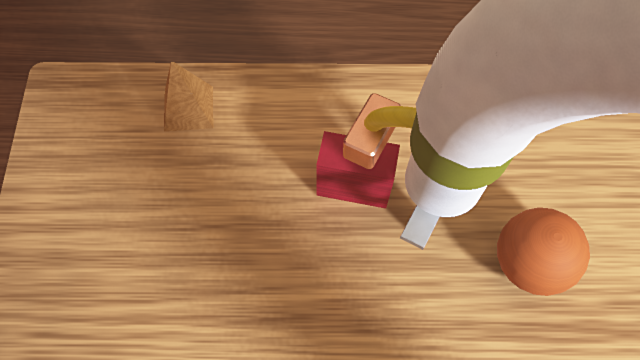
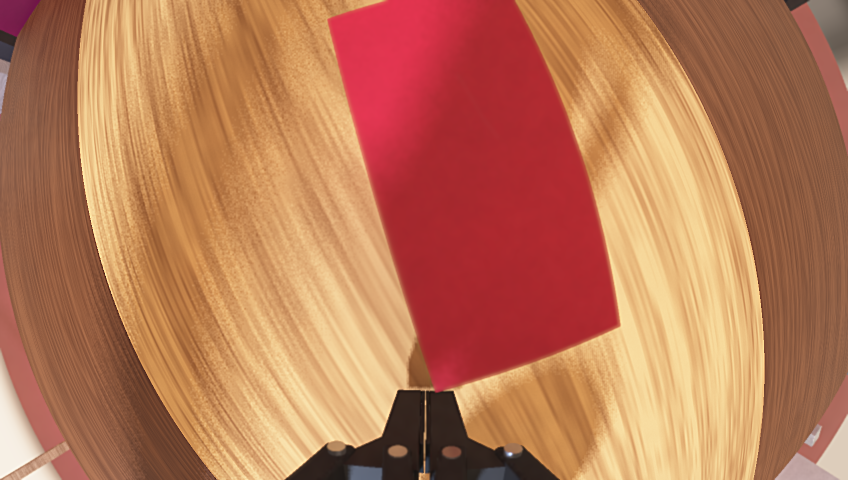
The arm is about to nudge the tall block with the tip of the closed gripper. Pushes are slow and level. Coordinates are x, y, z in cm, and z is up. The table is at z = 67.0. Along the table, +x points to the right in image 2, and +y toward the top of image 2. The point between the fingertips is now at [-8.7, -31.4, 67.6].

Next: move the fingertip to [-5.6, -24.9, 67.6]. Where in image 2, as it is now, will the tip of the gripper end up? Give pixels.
[518, 218]

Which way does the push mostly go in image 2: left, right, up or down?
up

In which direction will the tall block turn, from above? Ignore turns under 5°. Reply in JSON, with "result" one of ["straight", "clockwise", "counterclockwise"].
{"result": "counterclockwise"}
